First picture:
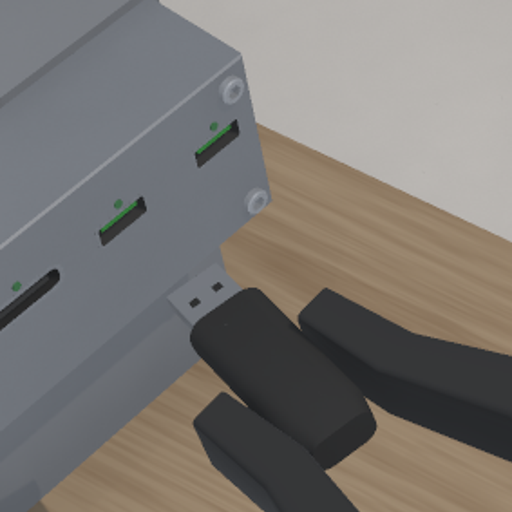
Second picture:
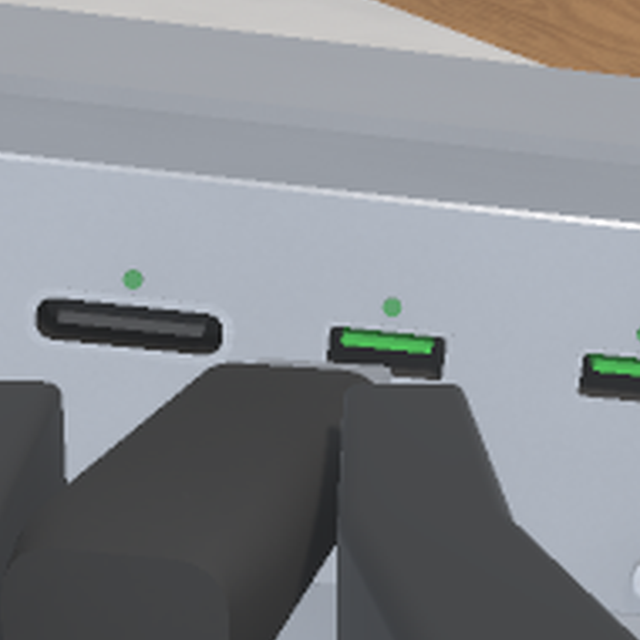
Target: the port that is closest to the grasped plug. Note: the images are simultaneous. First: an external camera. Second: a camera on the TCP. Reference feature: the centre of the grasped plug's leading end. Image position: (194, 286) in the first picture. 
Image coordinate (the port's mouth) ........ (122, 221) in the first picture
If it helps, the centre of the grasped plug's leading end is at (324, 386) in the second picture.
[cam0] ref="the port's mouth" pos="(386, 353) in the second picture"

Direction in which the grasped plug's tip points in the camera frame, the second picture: [0.17, -0.17, 0.97]
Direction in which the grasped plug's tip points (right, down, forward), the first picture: [-0.64, -0.57, 0.51]
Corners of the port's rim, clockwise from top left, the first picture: (97, 231), (142, 194), (147, 210), (102, 247)
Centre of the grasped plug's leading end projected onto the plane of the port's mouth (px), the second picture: (332, 285)
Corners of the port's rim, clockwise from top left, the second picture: (330, 325), (447, 337), (441, 381), (325, 369)
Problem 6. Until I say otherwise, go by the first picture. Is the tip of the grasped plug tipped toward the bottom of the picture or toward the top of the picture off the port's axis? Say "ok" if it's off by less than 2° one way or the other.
Up
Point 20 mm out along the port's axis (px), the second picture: (387, 427)
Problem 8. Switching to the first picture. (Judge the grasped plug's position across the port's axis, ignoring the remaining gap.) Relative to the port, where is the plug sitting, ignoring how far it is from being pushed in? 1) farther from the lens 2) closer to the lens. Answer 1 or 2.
2
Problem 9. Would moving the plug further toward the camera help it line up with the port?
No
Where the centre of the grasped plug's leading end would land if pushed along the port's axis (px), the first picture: (92, 217)
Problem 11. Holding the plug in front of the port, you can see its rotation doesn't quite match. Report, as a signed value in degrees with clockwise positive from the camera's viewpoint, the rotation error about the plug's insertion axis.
-6 degrees
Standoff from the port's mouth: 28.5 mm
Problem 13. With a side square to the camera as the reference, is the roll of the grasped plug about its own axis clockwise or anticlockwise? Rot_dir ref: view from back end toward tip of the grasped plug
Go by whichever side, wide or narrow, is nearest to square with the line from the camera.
Clockwise
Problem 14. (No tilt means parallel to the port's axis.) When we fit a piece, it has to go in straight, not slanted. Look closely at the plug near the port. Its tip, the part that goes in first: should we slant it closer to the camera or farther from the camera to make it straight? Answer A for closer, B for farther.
A
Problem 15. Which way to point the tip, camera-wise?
Toward the camera.
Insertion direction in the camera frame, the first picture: [-0.79, -0.50, 0.36]
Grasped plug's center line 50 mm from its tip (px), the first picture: (338, 434)
